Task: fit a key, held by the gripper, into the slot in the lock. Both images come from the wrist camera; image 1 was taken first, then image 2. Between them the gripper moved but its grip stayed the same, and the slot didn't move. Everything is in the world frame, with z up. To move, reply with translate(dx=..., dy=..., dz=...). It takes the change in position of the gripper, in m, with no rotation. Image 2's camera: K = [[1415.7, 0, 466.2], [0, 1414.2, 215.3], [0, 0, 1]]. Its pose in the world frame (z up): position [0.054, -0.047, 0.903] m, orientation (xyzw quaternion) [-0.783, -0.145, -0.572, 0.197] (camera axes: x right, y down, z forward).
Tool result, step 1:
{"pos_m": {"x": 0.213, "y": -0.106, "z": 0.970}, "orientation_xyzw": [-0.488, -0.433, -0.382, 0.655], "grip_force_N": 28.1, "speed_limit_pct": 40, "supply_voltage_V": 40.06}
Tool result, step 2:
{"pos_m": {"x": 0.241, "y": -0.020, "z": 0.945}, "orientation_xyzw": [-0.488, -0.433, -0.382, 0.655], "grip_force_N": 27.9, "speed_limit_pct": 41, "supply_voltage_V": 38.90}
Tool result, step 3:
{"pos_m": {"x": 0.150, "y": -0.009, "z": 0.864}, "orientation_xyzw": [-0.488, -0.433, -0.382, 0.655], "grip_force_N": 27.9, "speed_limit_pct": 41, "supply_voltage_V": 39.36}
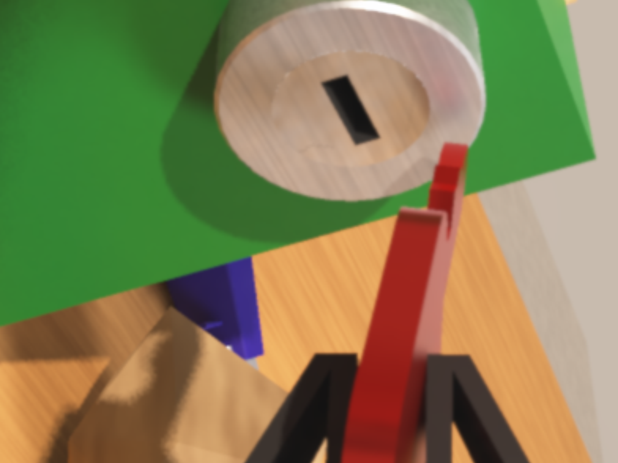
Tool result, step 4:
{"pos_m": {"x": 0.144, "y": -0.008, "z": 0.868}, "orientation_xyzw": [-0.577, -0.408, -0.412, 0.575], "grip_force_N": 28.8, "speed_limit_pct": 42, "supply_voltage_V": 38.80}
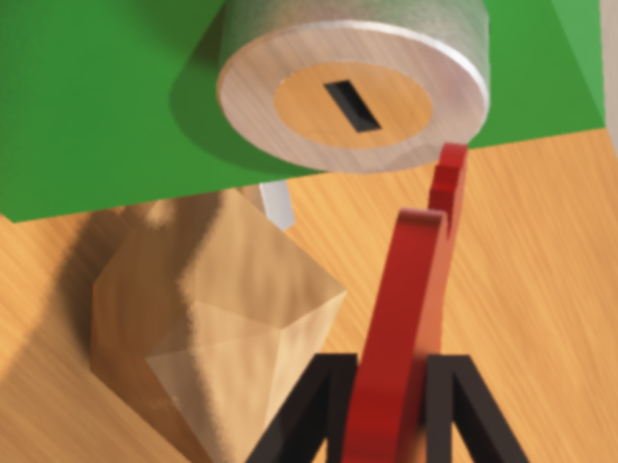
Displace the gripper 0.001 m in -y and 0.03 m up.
translate(dx=0.000, dy=-0.001, dz=0.030)
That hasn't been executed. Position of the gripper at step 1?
{"x": 0.213, "y": -0.106, "z": 0.970}
